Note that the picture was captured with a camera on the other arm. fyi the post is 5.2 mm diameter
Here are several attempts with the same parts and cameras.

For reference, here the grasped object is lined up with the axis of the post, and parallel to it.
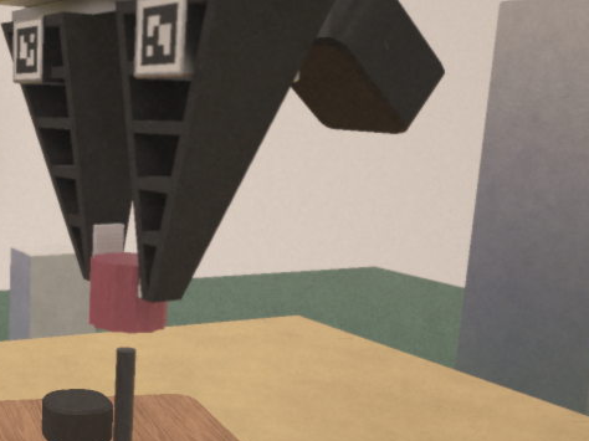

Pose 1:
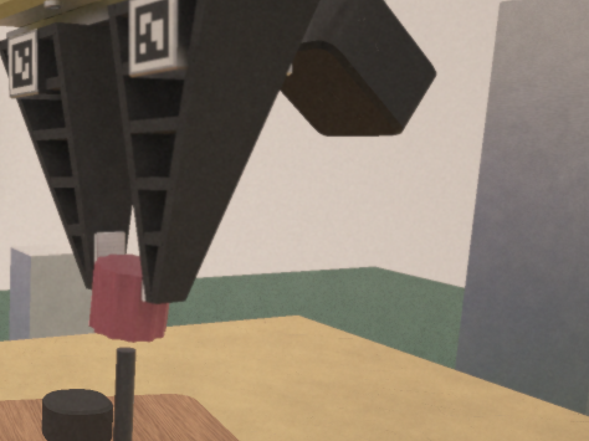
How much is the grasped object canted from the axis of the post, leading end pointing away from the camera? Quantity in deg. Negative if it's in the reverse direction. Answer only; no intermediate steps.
+5.8
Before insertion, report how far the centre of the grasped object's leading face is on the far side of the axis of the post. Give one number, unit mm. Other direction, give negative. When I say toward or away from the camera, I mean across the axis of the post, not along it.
0.0
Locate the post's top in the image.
[126, 349]
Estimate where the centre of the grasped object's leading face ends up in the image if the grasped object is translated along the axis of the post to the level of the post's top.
[126, 349]

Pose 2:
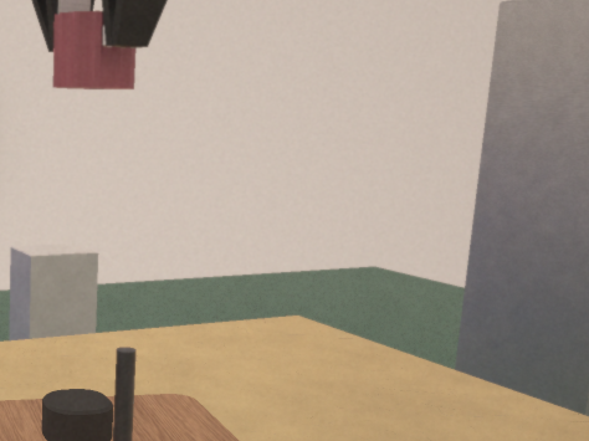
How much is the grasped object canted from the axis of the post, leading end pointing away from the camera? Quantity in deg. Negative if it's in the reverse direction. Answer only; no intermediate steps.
0.0
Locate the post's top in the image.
[126, 349]
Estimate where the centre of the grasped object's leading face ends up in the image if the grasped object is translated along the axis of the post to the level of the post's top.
[85, 348]

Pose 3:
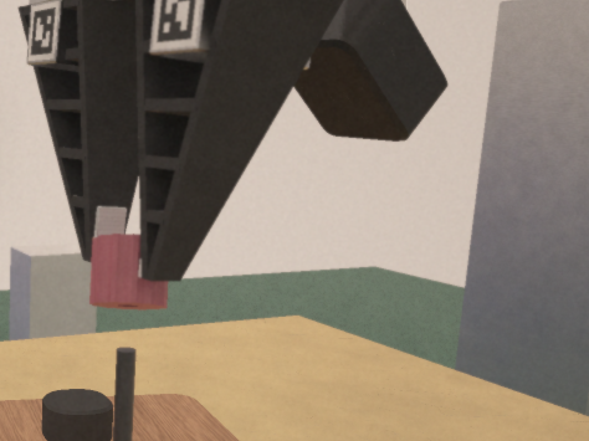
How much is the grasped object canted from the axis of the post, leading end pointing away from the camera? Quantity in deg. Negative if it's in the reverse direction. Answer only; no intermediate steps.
-18.2
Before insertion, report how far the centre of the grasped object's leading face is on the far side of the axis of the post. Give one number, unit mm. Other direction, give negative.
0.0
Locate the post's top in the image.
[126, 349]
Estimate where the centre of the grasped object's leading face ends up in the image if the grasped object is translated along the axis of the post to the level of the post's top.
[126, 349]

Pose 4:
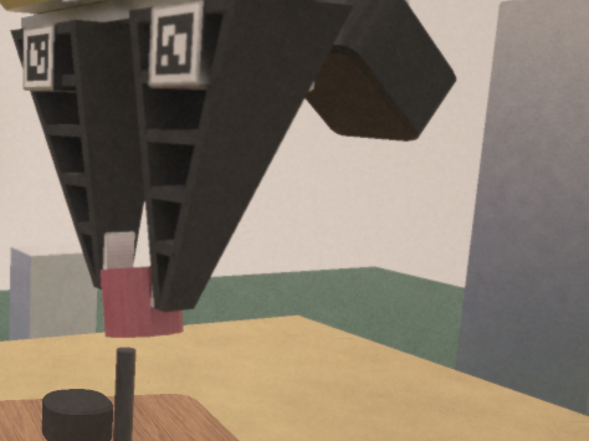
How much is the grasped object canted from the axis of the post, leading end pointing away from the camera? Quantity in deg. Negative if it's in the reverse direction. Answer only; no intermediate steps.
-10.0
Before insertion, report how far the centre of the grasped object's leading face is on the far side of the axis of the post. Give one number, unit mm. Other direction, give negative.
-2.9
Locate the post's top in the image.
[126, 349]
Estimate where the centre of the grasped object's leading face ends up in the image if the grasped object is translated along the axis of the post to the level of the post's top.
[143, 353]

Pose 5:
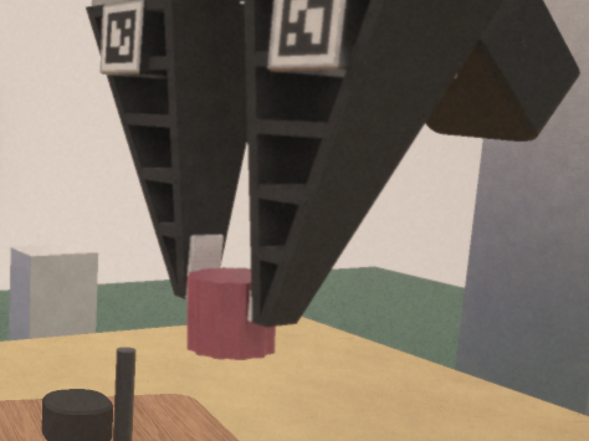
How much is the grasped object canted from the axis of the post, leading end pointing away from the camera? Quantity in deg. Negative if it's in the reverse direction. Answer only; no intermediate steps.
-0.1
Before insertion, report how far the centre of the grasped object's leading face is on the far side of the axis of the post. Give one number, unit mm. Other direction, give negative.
-20.9
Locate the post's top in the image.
[126, 349]
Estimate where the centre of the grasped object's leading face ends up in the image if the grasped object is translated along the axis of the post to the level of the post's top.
[228, 380]

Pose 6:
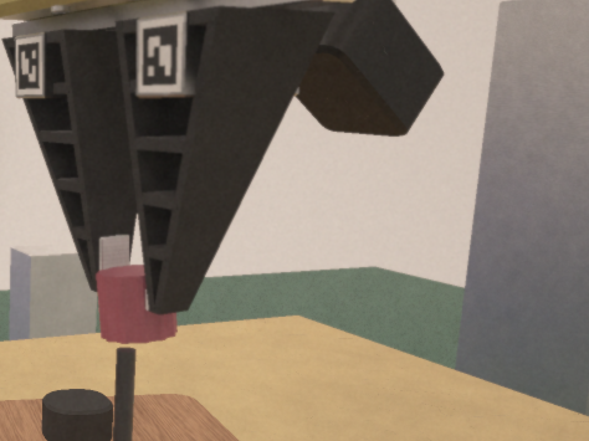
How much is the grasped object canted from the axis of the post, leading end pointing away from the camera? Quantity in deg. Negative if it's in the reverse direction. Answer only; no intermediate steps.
-1.6
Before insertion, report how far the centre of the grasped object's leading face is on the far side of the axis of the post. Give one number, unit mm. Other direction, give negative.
+2.4
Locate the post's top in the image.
[126, 349]
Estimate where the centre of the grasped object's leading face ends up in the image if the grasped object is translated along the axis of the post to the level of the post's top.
[138, 347]

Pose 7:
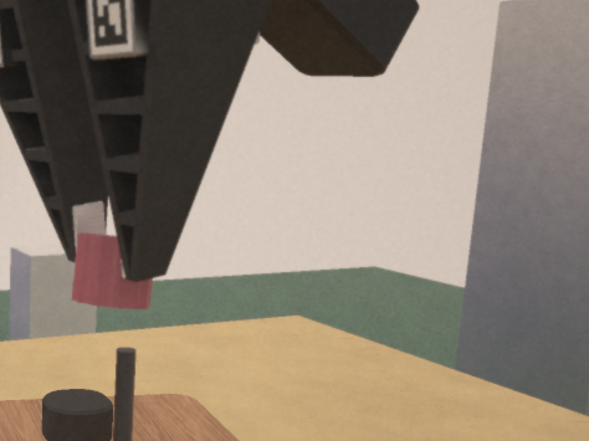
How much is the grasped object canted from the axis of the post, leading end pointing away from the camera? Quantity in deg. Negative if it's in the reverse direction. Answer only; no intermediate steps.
-7.2
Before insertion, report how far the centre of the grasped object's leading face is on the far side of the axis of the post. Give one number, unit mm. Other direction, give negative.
-3.0
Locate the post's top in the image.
[126, 349]
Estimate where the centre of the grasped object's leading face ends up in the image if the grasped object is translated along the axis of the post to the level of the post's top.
[108, 351]
